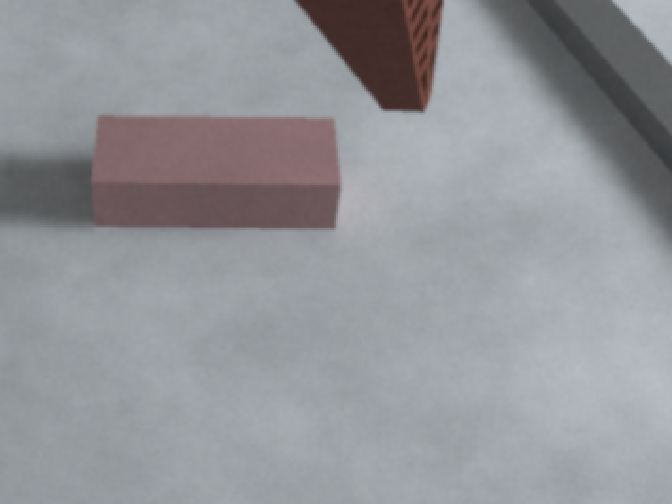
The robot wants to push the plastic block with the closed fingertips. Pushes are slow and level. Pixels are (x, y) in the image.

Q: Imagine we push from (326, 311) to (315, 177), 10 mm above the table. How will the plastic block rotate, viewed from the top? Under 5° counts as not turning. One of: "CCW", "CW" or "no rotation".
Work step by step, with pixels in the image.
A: In the image, it goes mostly up.
The center of mass is at (215, 171).
The push's line passes right of the center of mass.
Pushing up, right of the center of mass, turns it counterclockwise.
Answer: CCW
